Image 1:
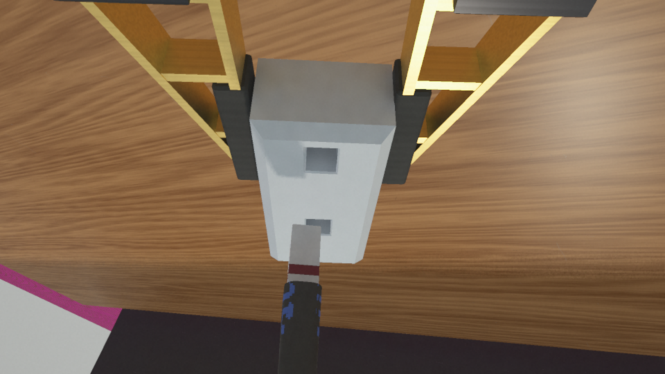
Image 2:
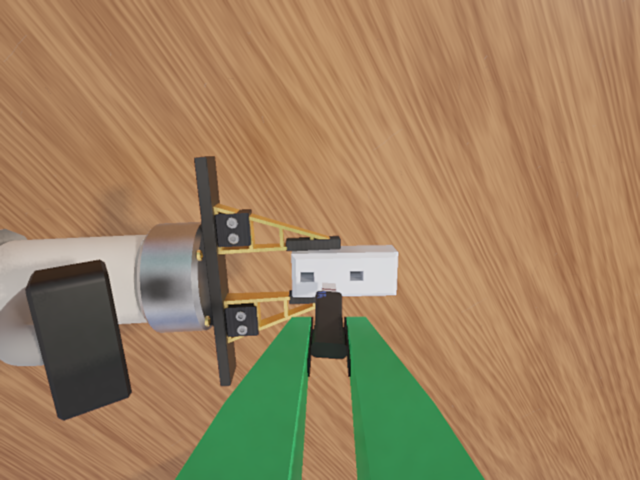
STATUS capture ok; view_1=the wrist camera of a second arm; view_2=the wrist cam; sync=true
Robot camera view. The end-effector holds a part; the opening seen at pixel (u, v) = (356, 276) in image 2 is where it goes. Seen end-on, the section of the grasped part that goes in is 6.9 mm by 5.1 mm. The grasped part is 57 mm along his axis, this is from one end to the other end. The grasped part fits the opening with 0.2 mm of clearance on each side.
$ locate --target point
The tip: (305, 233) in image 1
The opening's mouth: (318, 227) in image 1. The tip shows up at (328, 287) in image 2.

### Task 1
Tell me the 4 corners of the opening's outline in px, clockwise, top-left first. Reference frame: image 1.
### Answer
(305, 219), (331, 220), (330, 235), (305, 234)

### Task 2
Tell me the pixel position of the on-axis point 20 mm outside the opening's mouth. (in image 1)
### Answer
(314, 319)

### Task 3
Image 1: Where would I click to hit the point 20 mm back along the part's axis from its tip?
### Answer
(298, 345)

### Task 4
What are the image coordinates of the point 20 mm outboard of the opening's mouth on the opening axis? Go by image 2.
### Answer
(361, 291)

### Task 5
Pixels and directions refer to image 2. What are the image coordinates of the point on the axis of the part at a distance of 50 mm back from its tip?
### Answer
(328, 340)

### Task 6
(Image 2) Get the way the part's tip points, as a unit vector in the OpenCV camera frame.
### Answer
[0.02, -0.26, 0.97]

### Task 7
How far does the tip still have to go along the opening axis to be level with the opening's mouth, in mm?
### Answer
9 mm

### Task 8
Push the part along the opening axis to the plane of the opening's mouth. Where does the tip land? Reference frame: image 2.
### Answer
(327, 281)

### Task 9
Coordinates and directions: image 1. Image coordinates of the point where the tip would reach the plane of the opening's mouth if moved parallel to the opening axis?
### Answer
(307, 192)

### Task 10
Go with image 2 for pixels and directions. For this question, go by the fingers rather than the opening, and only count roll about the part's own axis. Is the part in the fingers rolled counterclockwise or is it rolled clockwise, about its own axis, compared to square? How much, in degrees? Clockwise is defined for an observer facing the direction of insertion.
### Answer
Clockwise, 4°

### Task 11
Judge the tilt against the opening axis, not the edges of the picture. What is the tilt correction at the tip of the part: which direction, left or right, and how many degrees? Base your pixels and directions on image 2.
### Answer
Left, 3°

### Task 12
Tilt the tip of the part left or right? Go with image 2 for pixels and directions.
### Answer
Left
